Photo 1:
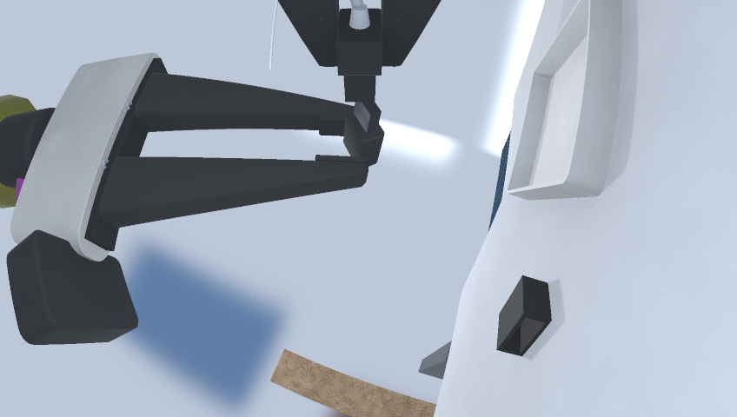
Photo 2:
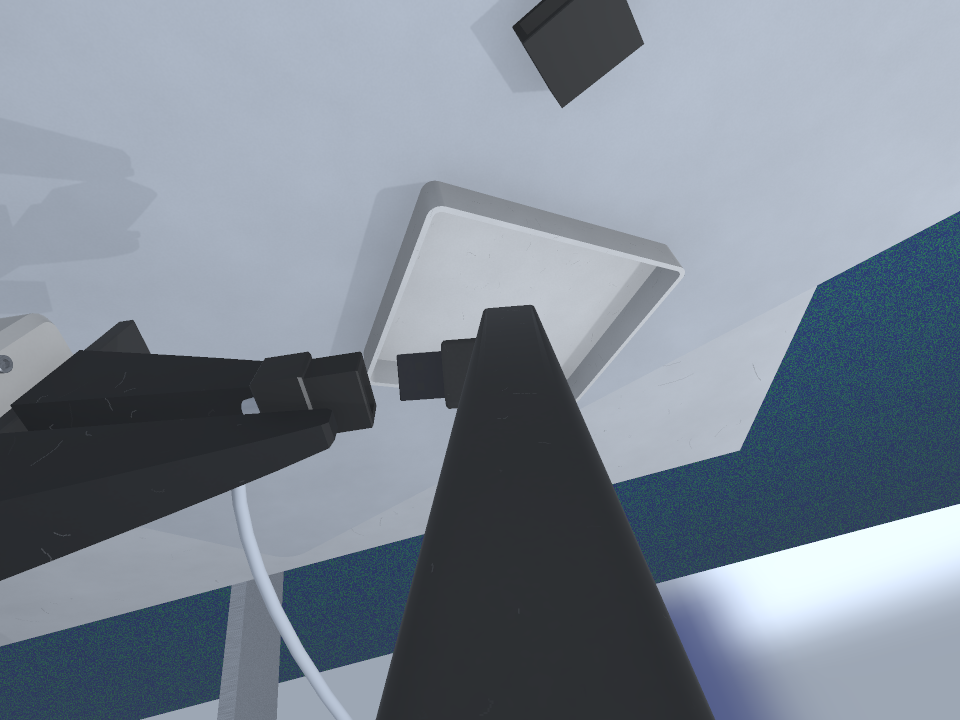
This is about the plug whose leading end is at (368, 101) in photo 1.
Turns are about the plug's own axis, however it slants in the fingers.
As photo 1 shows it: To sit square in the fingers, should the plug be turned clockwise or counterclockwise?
Clockwise
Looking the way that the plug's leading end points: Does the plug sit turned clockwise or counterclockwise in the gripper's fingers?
Clockwise
